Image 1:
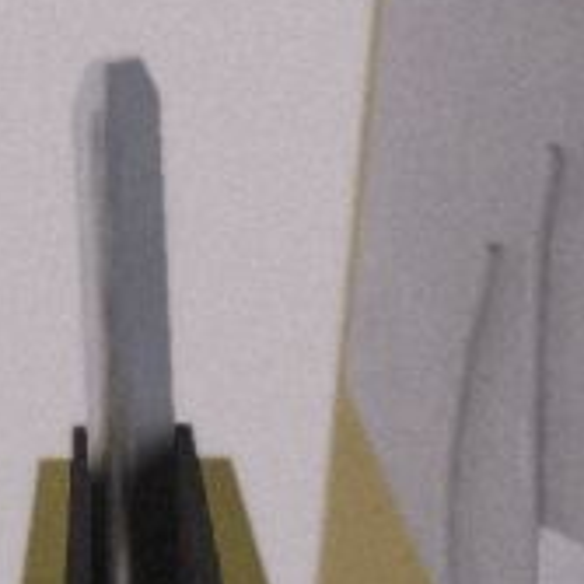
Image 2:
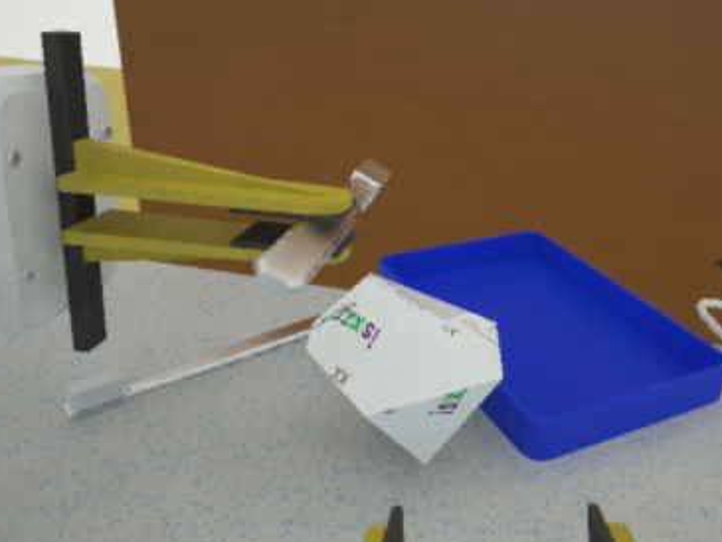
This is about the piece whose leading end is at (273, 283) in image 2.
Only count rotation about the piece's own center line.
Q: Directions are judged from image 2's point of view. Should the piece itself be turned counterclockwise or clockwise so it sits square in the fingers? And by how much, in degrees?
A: Counterclockwise, 26°

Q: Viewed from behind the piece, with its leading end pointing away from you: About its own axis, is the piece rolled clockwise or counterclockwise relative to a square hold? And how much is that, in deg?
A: Counterclockwise, 26°
